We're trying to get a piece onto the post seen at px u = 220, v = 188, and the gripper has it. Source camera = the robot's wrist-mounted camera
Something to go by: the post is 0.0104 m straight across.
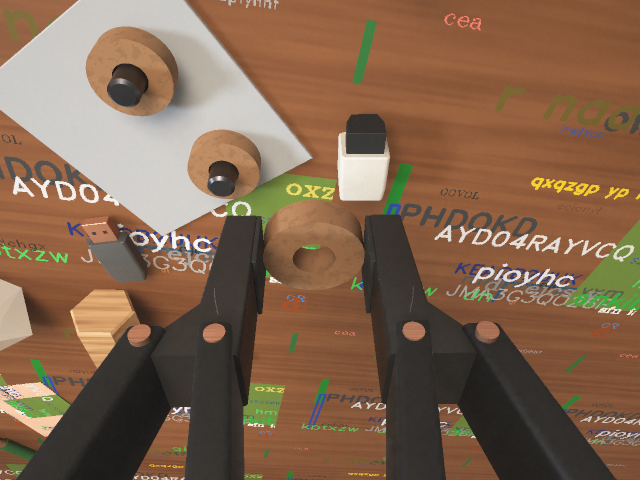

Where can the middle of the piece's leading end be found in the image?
[313, 235]

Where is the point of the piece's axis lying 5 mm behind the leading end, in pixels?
[313, 248]

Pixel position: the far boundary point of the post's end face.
[220, 196]

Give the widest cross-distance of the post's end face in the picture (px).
22

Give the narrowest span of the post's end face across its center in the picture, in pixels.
16

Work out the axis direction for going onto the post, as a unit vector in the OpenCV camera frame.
[-0.01, -0.73, 0.68]

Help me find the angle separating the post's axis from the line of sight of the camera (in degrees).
42

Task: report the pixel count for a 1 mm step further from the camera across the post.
2.0

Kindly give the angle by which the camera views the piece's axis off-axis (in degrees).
46

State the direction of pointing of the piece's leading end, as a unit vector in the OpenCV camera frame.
[-0.04, -0.72, 0.69]

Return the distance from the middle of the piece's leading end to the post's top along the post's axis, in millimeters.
44.3

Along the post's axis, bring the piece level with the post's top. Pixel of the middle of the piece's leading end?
[312, 143]

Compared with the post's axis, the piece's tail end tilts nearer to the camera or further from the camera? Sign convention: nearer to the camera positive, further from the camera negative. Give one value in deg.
1

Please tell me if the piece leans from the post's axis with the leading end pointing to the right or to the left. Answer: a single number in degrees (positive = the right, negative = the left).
-1

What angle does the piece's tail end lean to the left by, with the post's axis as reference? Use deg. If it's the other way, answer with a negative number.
-1

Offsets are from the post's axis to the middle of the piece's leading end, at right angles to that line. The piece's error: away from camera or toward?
Toward the camera.

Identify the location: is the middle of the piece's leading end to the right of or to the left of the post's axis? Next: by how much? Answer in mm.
31.4 mm right

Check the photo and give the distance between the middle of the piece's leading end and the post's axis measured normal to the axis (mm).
40.7
